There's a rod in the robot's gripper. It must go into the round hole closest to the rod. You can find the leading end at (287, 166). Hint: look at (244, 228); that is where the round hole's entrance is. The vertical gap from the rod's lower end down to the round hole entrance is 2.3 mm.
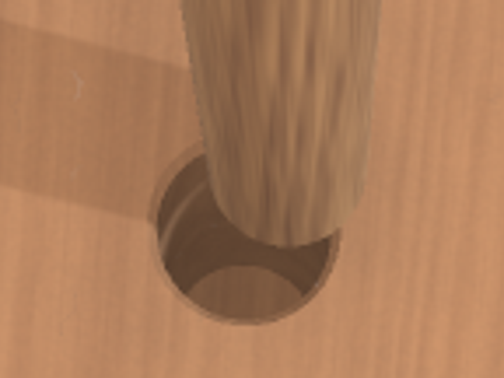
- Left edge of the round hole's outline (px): (155, 224)
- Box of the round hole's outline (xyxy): [156, 140, 331, 316]

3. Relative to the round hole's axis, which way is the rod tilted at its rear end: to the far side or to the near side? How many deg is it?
Near side, 1°
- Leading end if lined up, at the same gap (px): (244, 219)

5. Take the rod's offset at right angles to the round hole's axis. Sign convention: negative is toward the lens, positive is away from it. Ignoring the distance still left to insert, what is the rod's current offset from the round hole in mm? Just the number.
6

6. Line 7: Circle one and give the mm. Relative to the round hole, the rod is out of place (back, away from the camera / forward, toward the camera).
Back, away from the camera, 6 mm
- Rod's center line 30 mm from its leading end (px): (281, 11)
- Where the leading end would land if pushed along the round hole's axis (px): (287, 175)
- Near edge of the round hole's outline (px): (241, 316)
